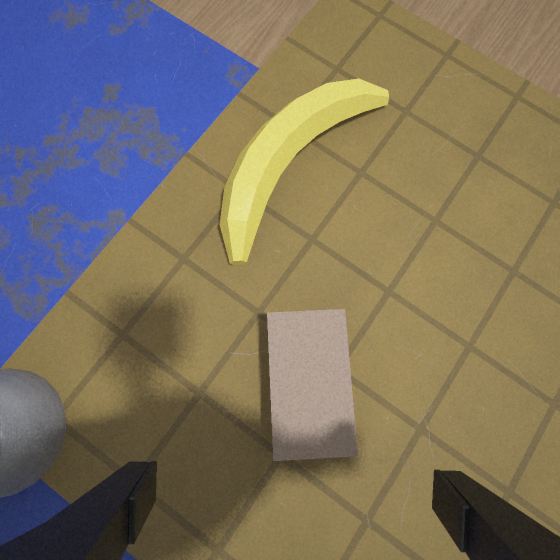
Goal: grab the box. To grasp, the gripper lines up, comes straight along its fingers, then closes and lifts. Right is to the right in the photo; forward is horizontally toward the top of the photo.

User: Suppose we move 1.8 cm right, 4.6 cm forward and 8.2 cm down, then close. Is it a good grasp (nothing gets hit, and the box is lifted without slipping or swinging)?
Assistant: Yes
